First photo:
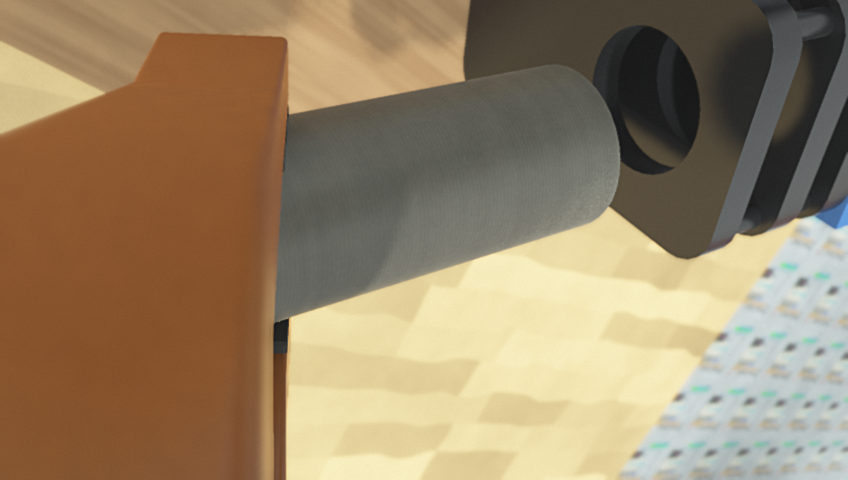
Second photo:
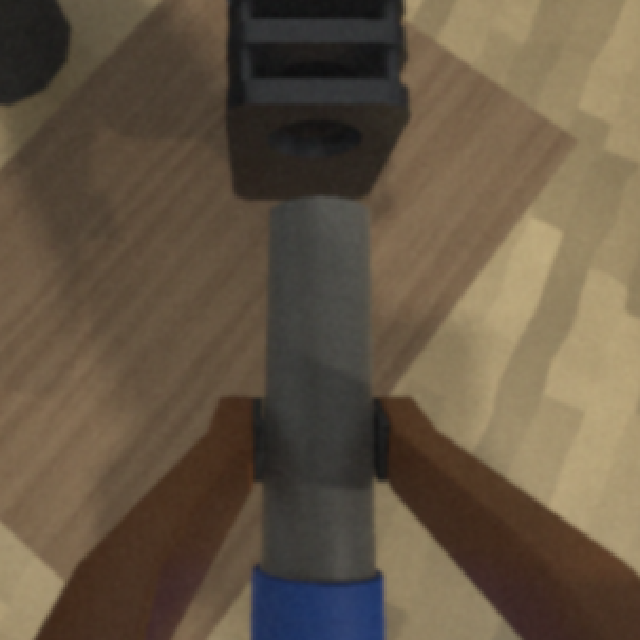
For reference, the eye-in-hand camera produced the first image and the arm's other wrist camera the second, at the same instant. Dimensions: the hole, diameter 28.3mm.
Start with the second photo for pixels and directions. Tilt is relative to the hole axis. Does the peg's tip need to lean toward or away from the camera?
It needs to lean toward the camera.
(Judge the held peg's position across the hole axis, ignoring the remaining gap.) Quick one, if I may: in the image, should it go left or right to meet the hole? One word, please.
left
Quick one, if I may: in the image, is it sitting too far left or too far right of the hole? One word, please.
right
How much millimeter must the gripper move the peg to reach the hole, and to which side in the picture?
1.0 mm to the left
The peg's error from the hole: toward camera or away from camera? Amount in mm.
Toward camera, 7.1 mm.
